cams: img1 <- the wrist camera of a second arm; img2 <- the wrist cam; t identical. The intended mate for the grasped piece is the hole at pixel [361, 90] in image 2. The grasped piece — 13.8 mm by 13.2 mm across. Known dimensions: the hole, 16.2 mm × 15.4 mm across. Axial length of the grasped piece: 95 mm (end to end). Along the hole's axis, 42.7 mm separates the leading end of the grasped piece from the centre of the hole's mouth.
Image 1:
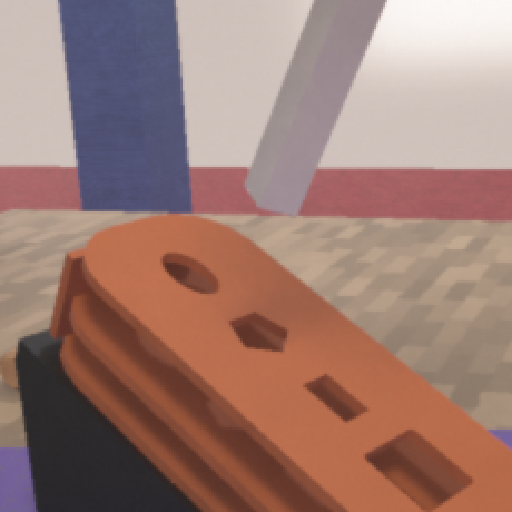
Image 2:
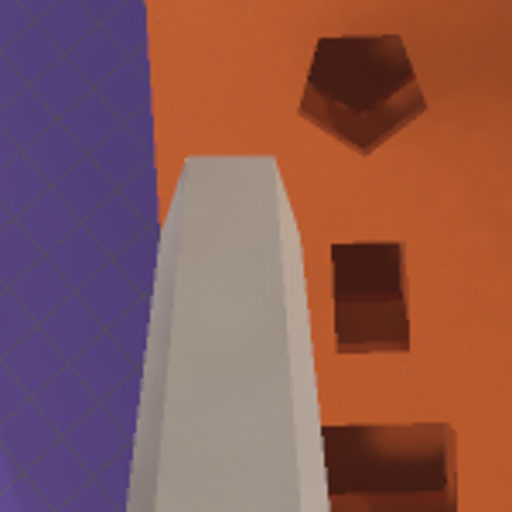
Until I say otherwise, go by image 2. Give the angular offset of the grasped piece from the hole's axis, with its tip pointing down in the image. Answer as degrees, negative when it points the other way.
-1
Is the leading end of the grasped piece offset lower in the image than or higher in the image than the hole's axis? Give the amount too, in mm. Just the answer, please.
1.2 mm lower
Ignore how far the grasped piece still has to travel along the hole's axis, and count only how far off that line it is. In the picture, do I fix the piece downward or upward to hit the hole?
Fix it upward in the picture.
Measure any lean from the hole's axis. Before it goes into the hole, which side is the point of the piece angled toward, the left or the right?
It's angled toward the left.
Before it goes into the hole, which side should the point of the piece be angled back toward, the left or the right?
It should be angled back toward the right.
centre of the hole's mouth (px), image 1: (260, 332)
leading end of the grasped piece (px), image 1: (273, 200)
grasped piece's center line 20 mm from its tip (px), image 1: (306, 119)
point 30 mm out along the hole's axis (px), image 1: (297, 234)
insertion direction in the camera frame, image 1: [-0.29, 0.76, 0.59]
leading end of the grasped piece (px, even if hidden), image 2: (230, 212)
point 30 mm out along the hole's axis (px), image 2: (371, 164)
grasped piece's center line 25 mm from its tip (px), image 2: (229, 316)
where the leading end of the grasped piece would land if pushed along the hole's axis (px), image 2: (245, 98)
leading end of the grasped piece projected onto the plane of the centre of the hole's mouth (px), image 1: (221, 349)
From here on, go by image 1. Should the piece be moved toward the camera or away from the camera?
away from the camera
